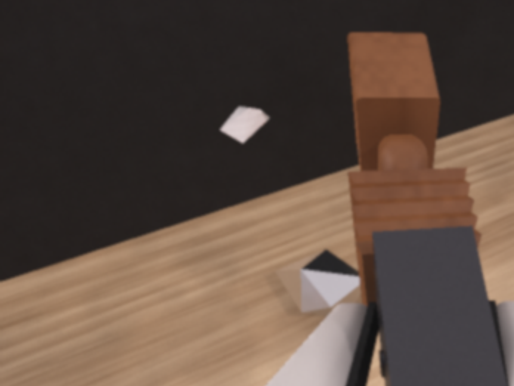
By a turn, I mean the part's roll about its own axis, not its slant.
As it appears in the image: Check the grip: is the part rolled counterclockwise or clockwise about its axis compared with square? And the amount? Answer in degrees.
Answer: 7° clockwise
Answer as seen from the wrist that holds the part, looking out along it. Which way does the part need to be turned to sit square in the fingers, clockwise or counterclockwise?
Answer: Counterclockwise
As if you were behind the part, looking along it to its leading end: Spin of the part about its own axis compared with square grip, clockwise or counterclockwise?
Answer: Clockwise
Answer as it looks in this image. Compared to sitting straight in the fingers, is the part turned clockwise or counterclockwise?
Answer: Clockwise
